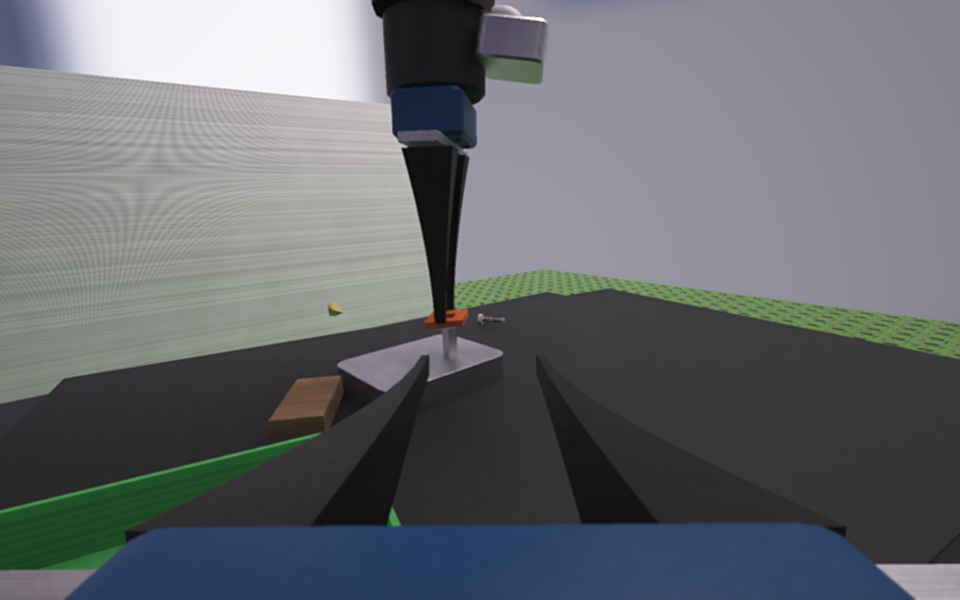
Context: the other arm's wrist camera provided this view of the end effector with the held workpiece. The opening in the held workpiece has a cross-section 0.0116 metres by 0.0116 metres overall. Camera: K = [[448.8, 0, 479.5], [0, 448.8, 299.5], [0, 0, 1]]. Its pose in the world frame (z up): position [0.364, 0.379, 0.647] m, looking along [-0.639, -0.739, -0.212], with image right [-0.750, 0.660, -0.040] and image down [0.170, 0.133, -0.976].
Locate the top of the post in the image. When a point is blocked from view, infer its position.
[449, 327]
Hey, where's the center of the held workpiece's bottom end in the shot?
[447, 322]
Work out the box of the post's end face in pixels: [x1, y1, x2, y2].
[441, 325, 456, 329]
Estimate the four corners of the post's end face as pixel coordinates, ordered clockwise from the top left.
[441, 327], [450, 325], [456, 327], [448, 329]
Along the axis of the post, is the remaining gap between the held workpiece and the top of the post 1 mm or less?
No
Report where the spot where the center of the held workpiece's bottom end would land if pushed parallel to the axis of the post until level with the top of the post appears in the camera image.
[447, 327]
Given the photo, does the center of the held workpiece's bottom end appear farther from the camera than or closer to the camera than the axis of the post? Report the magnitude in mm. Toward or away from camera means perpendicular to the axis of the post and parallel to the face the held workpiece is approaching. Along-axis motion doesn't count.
Unclear from this view: somewhere between 4 mm closer and 8 mm farther. I'd look again from closer, or from another side.
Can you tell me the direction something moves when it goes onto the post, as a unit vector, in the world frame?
[0.00, 0.00, -1.00]
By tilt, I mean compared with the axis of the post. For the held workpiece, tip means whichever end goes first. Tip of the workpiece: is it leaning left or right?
Right.
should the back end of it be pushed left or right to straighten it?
right
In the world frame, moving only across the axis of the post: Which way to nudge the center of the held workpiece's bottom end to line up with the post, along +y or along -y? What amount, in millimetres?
+y, 1 mm
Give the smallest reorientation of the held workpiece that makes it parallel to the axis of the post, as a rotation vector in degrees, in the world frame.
[-1, -4, 0]
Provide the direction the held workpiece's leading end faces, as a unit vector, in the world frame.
[-0.07, 0.02, -1.00]
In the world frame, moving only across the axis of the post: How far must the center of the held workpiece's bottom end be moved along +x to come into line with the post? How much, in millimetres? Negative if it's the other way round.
0
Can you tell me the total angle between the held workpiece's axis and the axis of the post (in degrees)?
4°
